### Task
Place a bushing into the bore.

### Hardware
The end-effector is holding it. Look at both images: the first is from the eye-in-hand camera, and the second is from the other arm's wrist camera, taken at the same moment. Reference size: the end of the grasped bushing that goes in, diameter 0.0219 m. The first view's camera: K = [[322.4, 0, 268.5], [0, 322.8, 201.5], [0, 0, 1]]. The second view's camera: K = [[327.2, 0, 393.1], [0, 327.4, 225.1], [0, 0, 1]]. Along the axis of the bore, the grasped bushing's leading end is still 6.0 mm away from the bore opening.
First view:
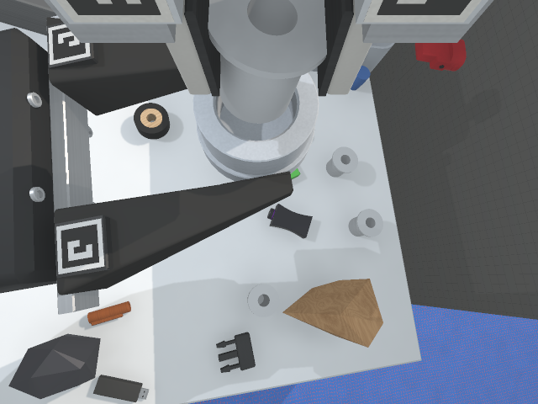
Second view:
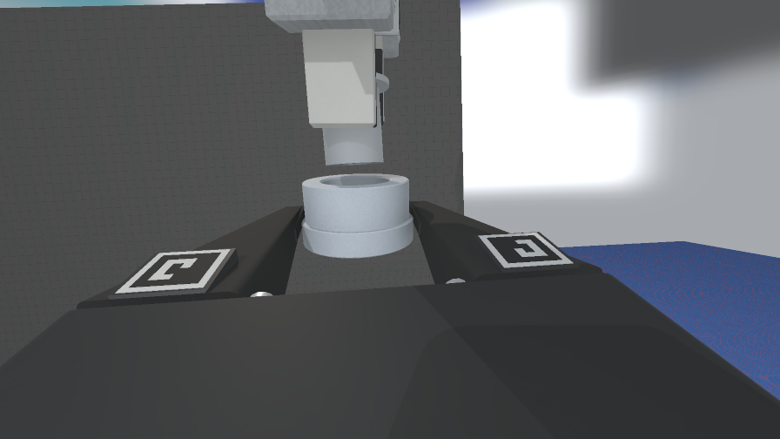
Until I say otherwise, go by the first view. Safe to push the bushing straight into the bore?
Not yet. Tilt the bushing's back end 7 deg to the left and 3 deg nearer to the camera, pivoting on its leading end. Then push it straight in.
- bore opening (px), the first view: [256, 101]
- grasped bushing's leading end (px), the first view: [255, 90]
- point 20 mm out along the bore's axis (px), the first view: [257, 62]
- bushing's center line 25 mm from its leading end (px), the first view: [269, 28]
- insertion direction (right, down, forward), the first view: [-0.05, 0.20, 0.98]
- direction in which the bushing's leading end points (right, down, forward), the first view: [-0.17, 0.24, 0.96]
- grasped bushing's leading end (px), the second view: [354, 164]
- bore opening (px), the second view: [356, 179]
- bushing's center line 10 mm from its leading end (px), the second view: [352, 137]
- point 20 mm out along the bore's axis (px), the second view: [353, 125]
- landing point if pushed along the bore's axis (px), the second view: [355, 180]
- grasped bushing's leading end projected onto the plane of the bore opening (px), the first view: [255, 100]

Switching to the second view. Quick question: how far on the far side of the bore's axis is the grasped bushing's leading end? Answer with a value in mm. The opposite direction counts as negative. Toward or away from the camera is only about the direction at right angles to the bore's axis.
0
